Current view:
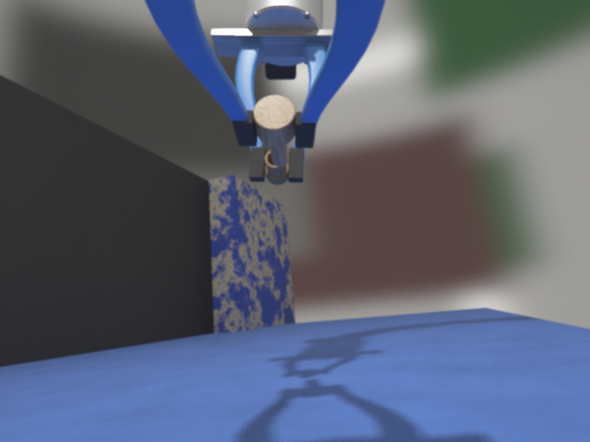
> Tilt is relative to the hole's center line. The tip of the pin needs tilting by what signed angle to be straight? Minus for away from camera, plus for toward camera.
-4.2°
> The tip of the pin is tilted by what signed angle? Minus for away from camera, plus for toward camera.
+4.2°
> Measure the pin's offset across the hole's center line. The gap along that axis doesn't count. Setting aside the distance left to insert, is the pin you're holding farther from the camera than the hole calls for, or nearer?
Nearer
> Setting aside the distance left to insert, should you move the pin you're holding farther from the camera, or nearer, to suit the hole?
Farther
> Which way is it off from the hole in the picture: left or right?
Right
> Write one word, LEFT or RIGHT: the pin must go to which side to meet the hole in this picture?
LEFT
